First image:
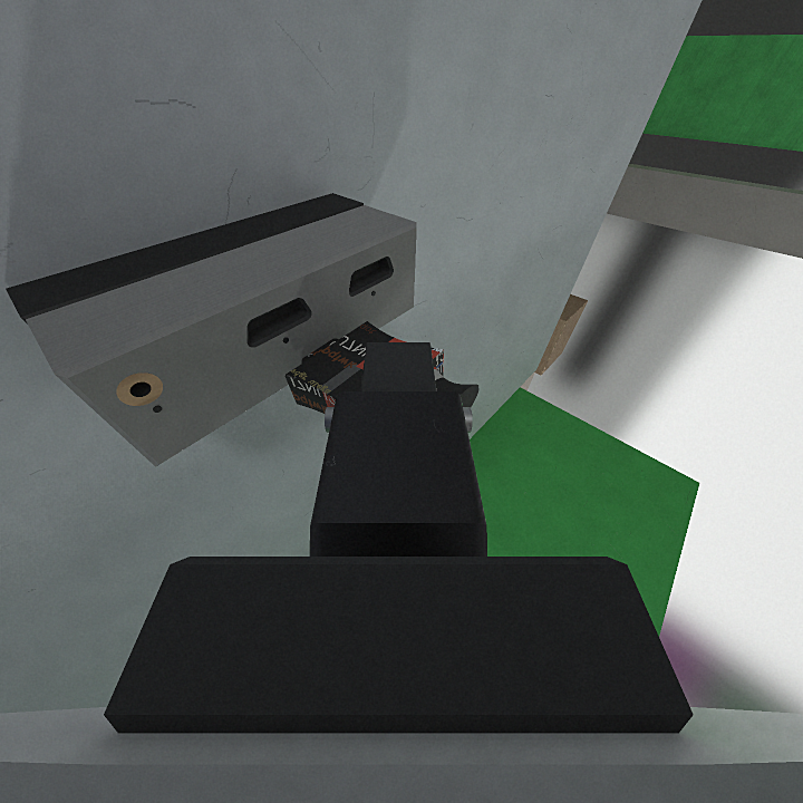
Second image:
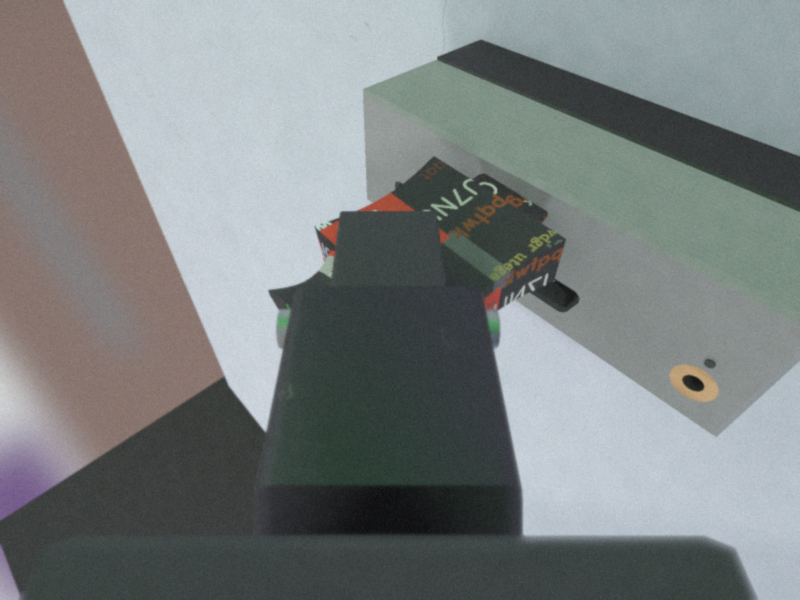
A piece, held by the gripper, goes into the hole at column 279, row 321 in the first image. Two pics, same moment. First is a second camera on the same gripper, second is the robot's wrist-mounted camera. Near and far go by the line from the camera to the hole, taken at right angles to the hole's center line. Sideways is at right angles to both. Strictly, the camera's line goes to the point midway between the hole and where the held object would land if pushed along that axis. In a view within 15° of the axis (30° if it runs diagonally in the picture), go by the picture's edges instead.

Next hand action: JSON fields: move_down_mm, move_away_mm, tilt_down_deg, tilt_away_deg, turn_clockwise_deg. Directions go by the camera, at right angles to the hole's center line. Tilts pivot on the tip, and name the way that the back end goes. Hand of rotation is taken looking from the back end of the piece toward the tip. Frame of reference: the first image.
{"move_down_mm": -1.3, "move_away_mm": -22.2, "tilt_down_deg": 6, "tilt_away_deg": 3, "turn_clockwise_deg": 0}
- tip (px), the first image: (320, 354)
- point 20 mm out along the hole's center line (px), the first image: (319, 348)
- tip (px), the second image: (513, 200)
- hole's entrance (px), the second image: (535, 281)
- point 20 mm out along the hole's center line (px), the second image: (483, 323)
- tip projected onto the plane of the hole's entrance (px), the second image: (515, 199)
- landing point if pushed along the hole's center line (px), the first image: (318, 352)
